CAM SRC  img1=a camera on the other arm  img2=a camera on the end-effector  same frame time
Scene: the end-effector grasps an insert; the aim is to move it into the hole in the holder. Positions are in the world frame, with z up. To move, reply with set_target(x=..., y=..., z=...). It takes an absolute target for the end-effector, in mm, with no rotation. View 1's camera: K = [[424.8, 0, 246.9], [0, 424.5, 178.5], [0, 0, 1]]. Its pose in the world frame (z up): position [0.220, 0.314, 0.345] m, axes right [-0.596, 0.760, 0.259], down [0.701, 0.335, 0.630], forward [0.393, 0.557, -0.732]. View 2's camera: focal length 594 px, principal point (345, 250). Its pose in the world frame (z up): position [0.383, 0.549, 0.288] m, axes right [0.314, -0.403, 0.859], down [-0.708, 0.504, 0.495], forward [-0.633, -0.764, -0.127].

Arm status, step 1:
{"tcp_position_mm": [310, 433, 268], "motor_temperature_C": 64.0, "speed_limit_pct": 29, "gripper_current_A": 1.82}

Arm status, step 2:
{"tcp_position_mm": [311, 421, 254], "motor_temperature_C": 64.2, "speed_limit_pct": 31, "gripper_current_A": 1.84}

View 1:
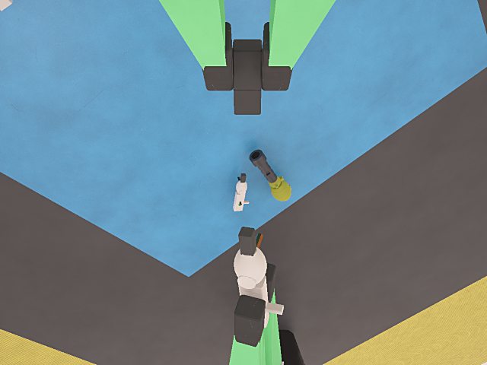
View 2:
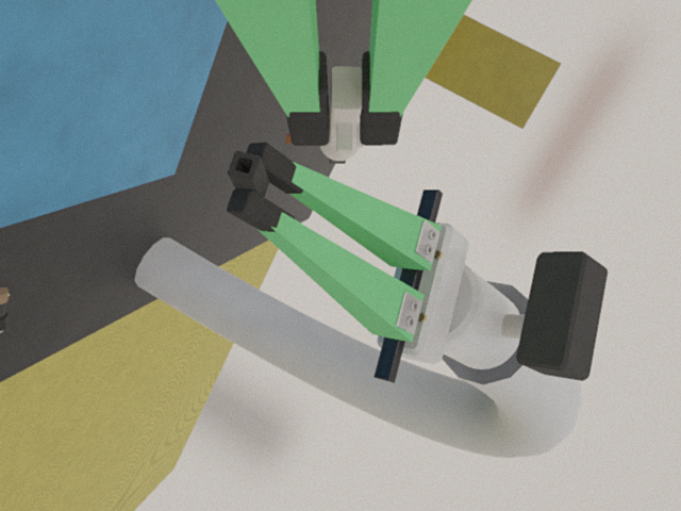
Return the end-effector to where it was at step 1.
set_target(x=310, y=433, z=268)

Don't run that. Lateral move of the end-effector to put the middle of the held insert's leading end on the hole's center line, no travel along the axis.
set_target(x=305, y=428, z=221)

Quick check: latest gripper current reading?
1.84 A
